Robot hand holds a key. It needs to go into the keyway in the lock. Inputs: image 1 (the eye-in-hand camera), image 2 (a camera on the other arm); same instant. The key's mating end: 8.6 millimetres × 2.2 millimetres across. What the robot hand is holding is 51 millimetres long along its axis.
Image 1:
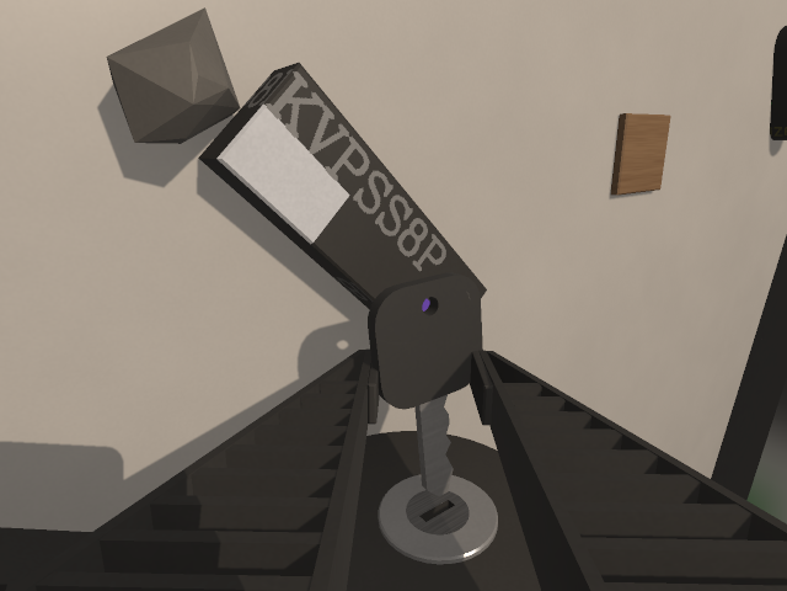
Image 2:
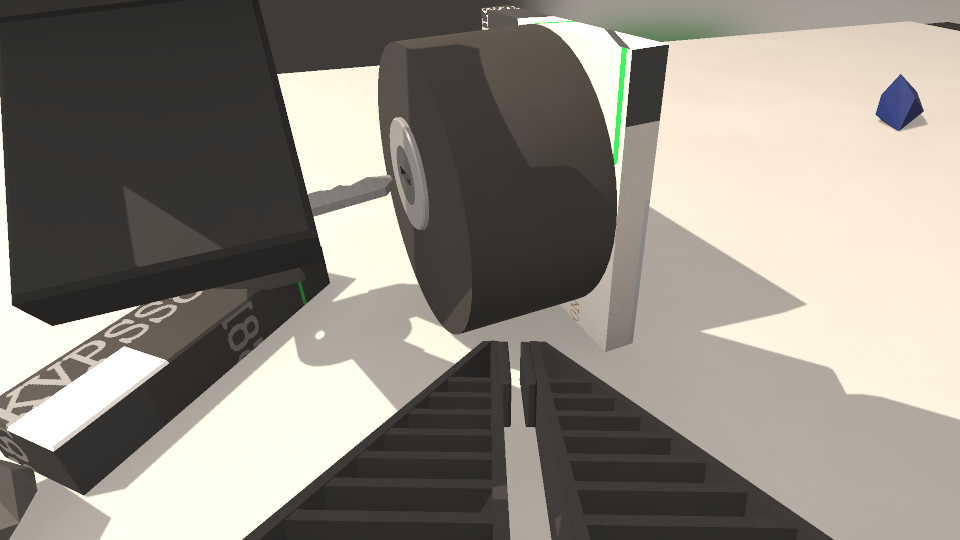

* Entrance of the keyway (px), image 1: (437, 510)
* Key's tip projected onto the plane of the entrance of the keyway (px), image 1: (440, 502)
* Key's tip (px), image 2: (391, 180)
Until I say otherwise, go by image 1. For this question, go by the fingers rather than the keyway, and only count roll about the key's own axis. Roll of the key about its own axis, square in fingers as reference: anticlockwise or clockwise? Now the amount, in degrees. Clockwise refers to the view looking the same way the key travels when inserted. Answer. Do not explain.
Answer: Anticlockwise, 31 deg
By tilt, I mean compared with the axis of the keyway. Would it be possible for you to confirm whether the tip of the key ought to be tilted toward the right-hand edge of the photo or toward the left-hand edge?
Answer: It ought to be tilted toward the left-hand edge.
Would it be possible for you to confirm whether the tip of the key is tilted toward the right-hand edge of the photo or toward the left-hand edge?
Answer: It is tilted toward the right-hand edge.
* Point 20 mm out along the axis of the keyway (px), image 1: (437, 435)
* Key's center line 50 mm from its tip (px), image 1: (424, 286)
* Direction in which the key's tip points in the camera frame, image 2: [0.90, -0.32, 0.29]
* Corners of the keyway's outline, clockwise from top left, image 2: (400, 165), (410, 177), (411, 186), (401, 174)
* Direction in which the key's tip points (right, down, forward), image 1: [0.09, 0.96, 0.28]
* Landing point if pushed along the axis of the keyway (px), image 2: (403, 178)
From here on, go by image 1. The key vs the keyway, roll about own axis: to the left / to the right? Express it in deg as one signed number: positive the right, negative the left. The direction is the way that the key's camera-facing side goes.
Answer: -5
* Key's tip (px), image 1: (440, 491)
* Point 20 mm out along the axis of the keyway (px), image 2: (323, 192)
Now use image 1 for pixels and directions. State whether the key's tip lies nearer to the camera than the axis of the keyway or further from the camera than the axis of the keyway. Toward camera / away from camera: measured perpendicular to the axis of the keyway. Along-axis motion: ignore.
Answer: Further
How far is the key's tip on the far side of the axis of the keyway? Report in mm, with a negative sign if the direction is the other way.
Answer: 3
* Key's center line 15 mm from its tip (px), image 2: (332, 197)
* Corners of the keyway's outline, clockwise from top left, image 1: (419, 516), (448, 499), (455, 505), (425, 522)
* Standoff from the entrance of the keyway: 3 mm
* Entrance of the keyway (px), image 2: (405, 175)
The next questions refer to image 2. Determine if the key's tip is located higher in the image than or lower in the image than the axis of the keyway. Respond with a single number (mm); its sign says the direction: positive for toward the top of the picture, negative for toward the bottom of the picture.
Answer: -1
